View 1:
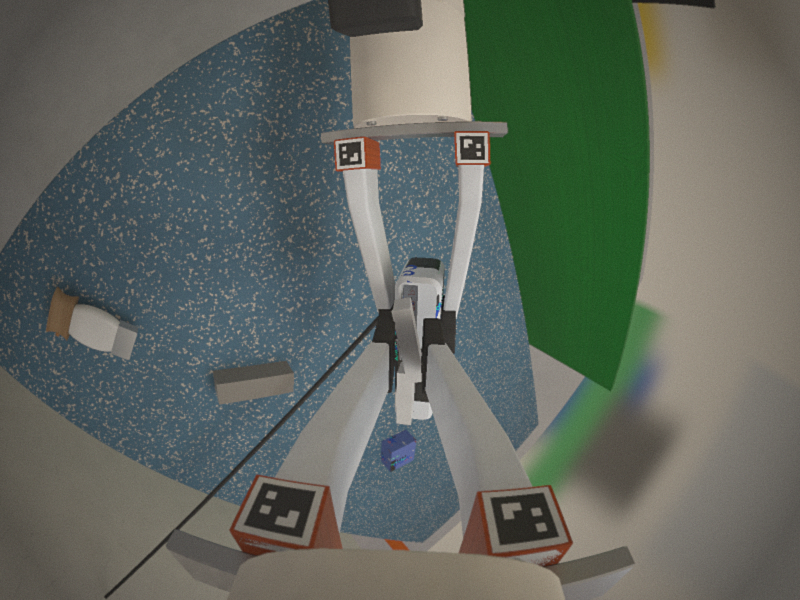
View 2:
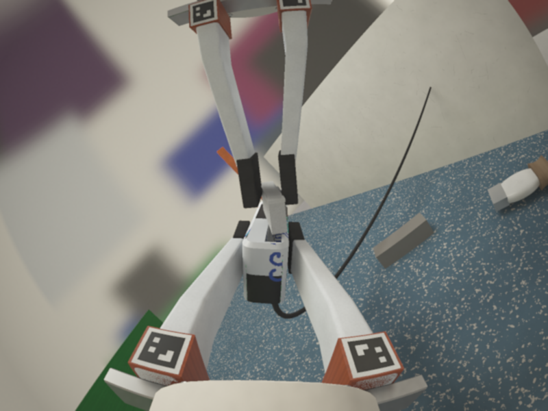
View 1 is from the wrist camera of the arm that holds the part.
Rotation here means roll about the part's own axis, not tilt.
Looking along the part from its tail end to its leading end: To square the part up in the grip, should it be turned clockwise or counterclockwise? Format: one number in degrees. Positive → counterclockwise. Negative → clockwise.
-12.1
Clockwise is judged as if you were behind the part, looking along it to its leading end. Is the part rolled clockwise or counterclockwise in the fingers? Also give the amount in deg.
counterclockwise, 12.1°
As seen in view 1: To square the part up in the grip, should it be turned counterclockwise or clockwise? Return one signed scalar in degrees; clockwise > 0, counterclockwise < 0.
12.1
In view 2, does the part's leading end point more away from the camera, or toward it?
away
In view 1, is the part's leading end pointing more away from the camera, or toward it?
away
